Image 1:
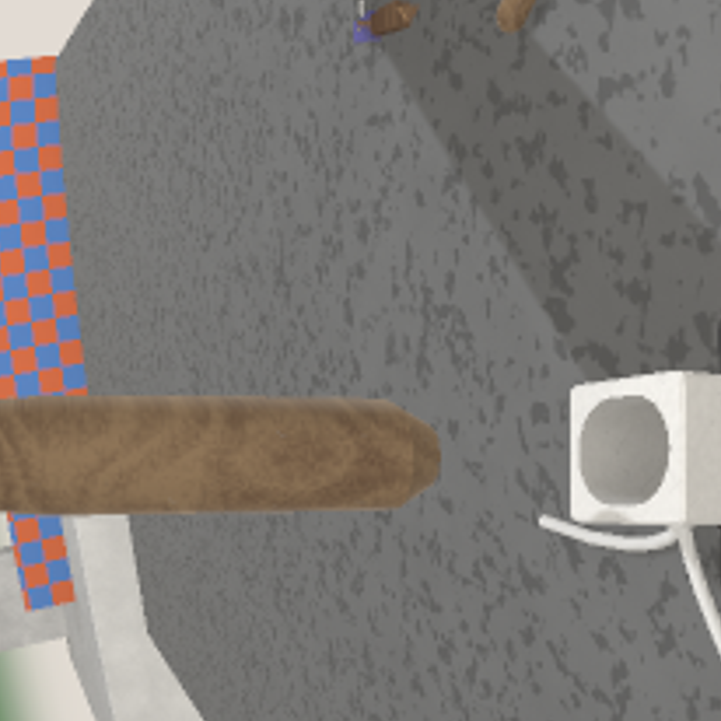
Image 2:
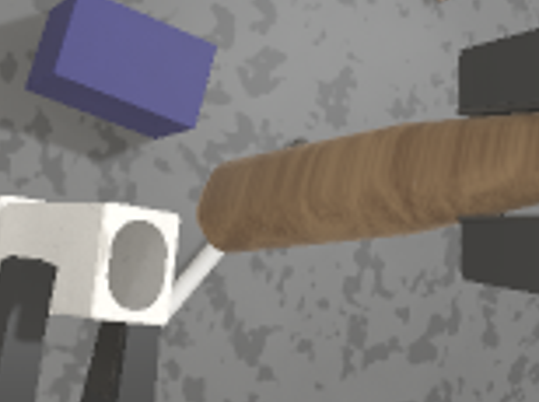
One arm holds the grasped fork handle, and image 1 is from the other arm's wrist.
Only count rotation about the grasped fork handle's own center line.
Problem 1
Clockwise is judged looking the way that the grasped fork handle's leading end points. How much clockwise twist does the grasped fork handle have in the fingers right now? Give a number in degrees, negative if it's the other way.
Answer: 26
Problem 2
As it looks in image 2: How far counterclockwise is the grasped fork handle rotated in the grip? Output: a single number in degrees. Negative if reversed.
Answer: -26
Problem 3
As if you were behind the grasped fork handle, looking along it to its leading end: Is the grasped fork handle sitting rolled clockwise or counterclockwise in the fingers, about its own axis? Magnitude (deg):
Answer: 26° clockwise
